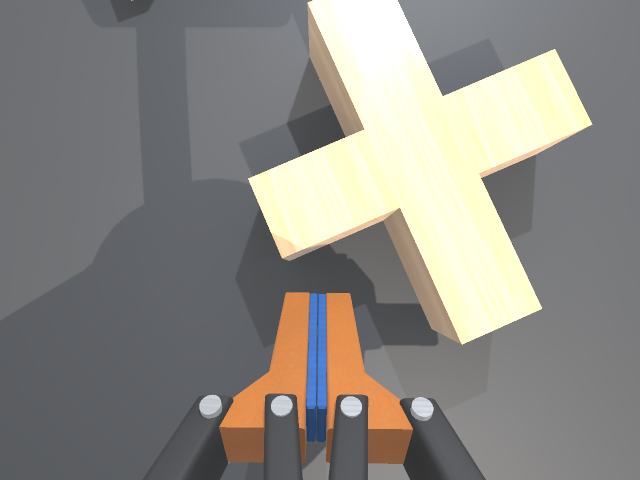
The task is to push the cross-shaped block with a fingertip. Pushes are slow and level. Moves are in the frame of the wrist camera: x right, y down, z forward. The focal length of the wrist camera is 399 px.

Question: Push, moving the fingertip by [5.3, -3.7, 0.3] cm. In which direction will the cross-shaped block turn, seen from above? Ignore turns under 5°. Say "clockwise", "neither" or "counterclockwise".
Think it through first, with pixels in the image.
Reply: The push goes from [317, 310] to [487, 188].
In the image, it goes mostly right.
The center of mass is at [409, 165]. Projected to the push's height, it's at [412, 161].
The push's line passes below the center of mass.
Pushing right, below the center of mass, turns it counterclockwise.
Answer: counterclockwise

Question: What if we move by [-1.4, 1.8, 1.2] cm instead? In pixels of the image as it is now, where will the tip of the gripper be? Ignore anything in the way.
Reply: [275, 358]

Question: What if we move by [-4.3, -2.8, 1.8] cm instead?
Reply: [194, 222]

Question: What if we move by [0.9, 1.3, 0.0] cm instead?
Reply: [345, 353]

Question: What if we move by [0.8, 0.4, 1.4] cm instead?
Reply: [341, 316]

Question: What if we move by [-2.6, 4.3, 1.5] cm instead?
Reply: [241, 428]

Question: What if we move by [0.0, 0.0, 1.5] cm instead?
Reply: [318, 303]
